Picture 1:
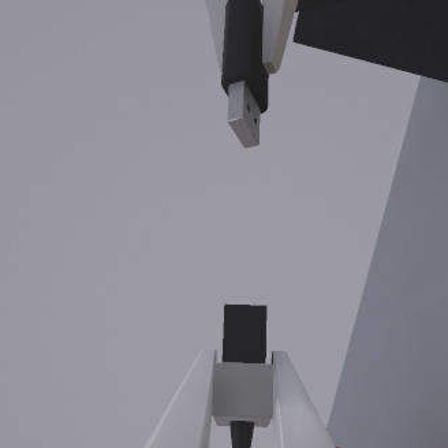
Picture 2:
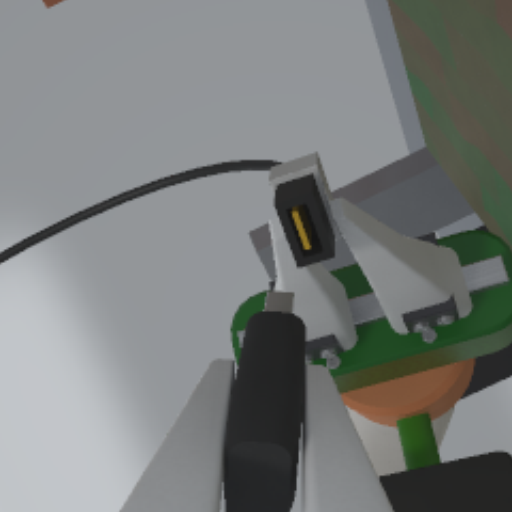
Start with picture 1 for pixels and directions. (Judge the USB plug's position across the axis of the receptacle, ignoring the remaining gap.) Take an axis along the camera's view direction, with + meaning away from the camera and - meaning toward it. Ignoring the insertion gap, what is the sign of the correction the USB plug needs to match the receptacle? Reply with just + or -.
-
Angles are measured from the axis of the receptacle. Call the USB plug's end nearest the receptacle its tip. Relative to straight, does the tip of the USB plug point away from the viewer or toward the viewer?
toward
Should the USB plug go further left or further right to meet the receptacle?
right
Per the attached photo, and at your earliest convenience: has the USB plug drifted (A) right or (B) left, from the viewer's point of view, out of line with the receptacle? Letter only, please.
B
